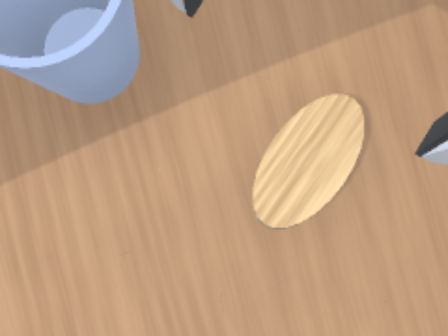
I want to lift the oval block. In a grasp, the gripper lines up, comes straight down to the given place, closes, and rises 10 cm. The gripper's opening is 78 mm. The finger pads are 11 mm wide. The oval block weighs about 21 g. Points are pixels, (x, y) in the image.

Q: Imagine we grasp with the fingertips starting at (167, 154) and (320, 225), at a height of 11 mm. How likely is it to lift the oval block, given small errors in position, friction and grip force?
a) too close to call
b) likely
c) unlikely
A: a
